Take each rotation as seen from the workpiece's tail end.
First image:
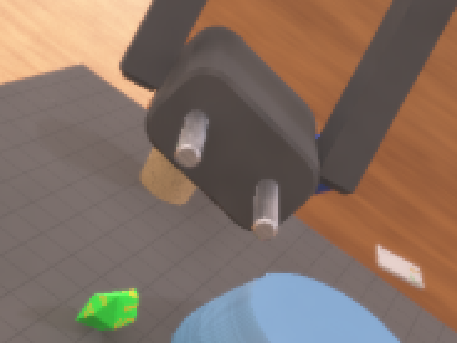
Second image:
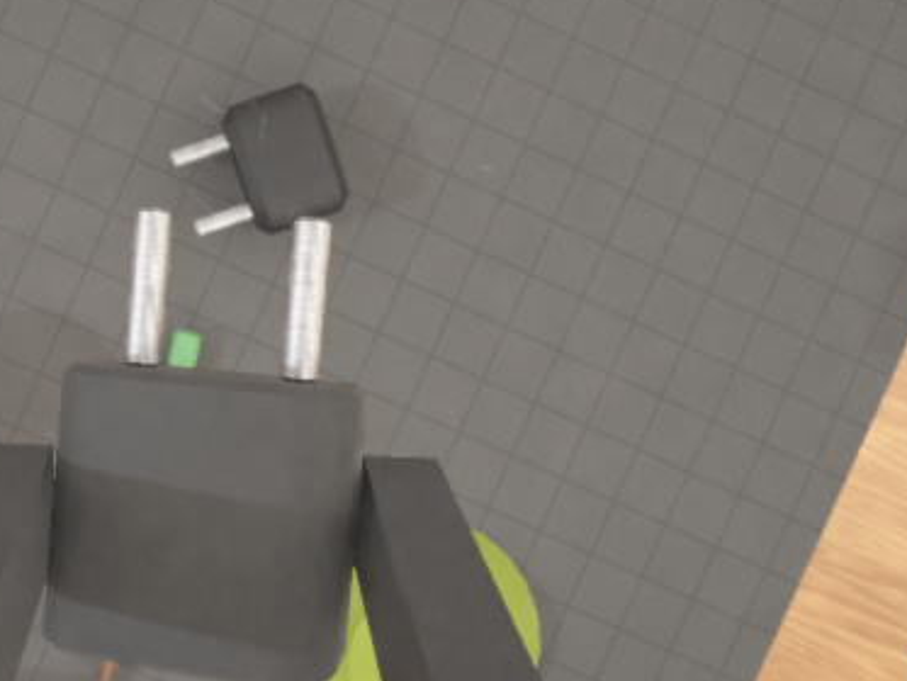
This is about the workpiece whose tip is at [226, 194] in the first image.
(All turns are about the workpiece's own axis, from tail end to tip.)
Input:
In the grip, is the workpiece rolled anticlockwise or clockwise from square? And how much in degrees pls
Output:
16° anticlockwise
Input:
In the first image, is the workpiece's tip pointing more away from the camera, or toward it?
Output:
Toward
